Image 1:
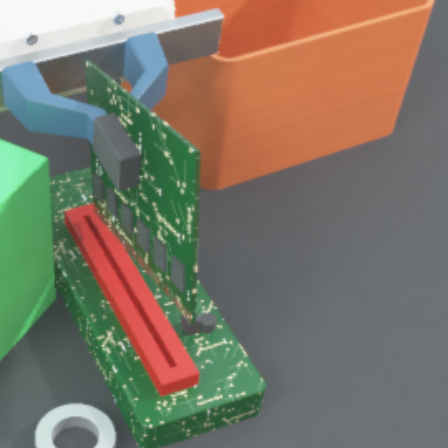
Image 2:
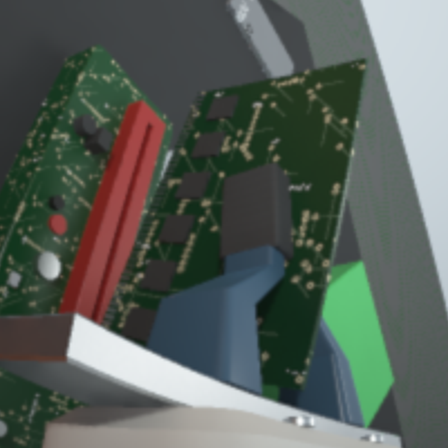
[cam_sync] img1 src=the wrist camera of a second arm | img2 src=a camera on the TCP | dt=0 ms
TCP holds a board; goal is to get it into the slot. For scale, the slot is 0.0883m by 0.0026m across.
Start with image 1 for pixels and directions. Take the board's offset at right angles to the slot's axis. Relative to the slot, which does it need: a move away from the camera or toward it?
away

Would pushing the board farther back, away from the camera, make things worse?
No

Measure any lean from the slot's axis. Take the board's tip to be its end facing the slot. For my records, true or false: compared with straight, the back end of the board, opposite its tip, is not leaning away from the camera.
False

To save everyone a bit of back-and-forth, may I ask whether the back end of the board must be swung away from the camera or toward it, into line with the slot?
Toward

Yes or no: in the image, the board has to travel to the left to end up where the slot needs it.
Yes
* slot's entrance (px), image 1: (126, 284)
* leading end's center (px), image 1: (139, 262)
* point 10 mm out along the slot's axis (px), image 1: (127, 265)
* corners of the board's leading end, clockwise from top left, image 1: (95, 214), (99, 213), (192, 319), (188, 321)
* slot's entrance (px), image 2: (120, 229)
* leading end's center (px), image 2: (151, 206)
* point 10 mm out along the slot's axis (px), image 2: (144, 225)
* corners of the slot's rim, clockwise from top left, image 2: (148, 124), (152, 129), (88, 359), (81, 356)
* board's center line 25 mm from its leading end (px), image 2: (217, 206)
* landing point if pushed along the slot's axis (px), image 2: (116, 213)
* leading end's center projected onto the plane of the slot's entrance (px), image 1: (138, 289)

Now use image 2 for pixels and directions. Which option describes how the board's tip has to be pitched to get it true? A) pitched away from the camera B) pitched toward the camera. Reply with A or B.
B

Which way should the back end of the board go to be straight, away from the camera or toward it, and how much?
Away from the camera, 8.8 degrees.
